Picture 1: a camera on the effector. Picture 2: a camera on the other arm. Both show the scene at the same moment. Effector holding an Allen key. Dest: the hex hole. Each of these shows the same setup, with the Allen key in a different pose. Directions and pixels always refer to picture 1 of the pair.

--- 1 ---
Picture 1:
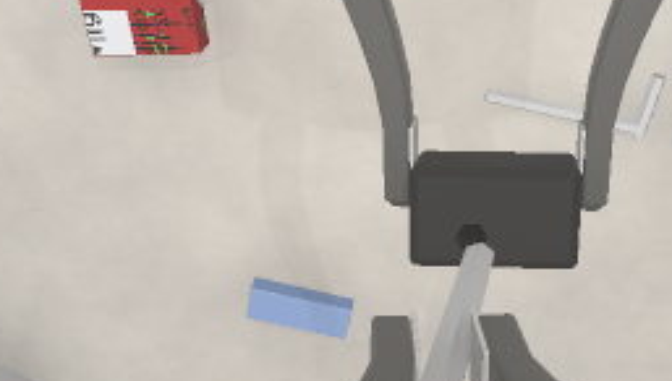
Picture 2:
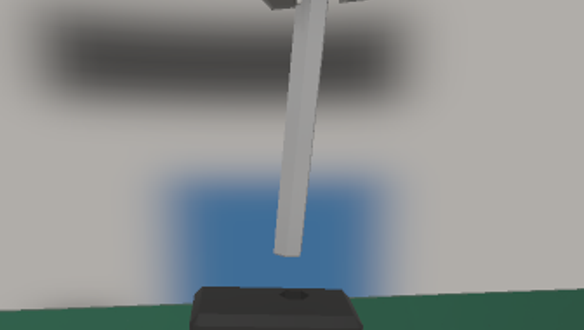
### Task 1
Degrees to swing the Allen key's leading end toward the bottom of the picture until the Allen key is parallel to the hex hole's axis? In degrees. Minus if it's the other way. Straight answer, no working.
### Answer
+1
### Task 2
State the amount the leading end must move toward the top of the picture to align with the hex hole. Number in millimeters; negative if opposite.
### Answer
+2
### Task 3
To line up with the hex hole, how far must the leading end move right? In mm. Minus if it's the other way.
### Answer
-2
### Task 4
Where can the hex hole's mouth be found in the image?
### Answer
(471, 238)
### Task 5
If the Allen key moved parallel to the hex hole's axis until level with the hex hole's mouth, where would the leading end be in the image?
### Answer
(480, 246)

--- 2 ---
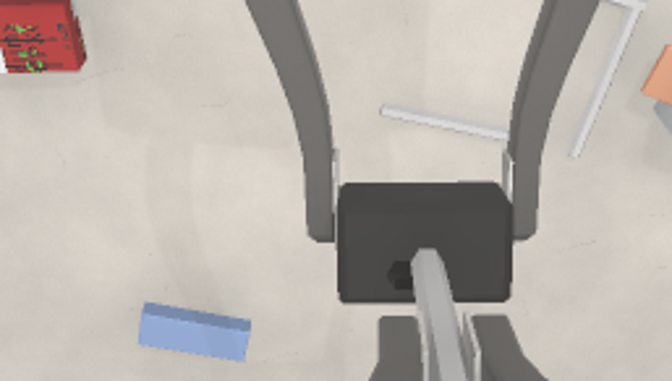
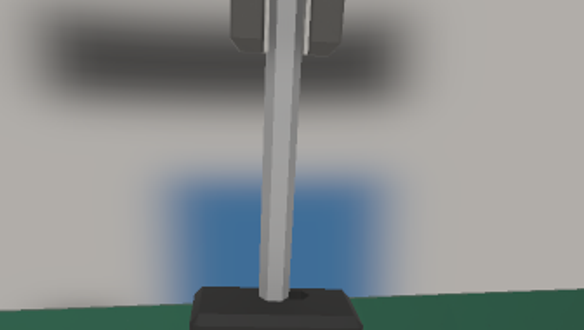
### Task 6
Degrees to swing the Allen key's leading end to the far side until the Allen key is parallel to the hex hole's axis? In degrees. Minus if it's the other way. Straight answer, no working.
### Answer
0
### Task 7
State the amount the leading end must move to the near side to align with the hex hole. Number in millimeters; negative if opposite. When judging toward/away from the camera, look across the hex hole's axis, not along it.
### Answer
-2
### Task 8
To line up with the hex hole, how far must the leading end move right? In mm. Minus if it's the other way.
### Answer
-5
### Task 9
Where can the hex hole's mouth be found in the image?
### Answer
(403, 275)
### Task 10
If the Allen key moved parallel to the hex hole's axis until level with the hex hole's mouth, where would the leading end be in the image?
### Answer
(426, 262)

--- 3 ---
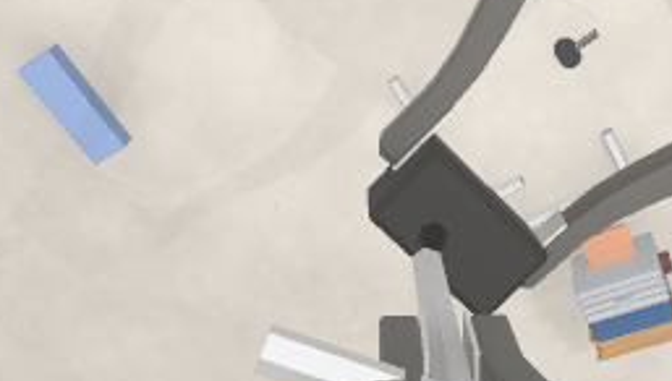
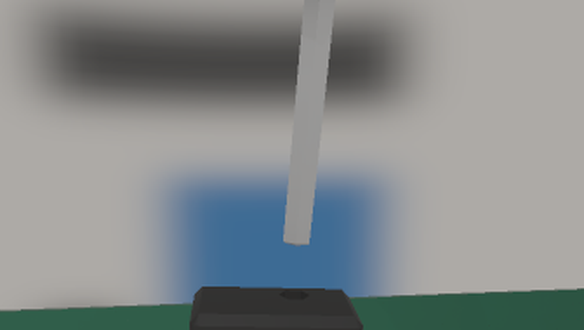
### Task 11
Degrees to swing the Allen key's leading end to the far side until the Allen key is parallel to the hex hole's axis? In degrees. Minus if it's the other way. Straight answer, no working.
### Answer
-2
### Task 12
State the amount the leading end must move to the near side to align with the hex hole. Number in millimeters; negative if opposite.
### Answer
+1
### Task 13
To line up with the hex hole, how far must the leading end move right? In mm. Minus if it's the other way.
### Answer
+3
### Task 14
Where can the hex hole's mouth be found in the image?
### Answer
(433, 237)
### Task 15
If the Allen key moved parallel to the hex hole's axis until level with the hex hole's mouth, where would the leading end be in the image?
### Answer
(422, 247)

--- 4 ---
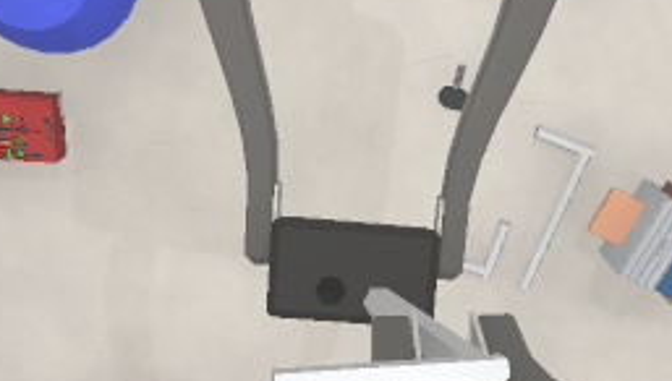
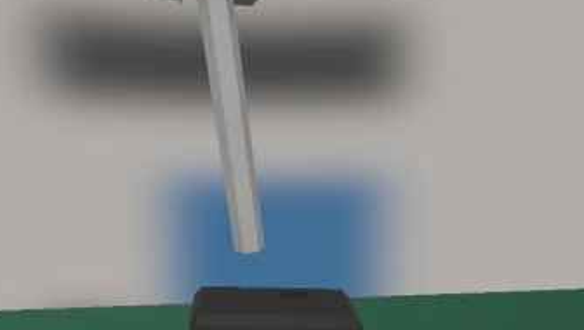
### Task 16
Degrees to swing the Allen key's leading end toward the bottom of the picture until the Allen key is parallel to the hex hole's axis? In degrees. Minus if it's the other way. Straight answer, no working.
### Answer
+2
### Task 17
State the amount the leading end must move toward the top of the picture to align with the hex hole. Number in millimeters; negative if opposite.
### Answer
+1
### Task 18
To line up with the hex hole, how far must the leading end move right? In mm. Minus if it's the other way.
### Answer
-10
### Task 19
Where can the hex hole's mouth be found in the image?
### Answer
(330, 291)
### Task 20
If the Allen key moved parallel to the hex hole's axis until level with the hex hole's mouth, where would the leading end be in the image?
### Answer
(377, 297)

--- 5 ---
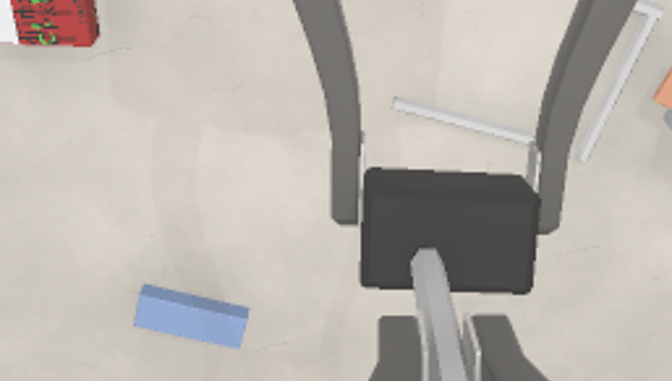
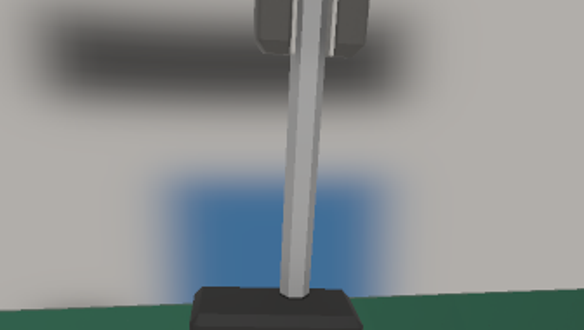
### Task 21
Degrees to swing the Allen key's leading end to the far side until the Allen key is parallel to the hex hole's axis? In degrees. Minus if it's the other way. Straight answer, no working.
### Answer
0
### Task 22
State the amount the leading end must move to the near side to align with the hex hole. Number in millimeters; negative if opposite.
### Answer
0
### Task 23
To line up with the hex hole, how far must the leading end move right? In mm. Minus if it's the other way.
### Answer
0
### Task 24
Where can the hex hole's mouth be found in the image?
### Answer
(426, 261)
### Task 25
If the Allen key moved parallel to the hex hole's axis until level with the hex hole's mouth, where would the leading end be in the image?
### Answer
(426, 261)
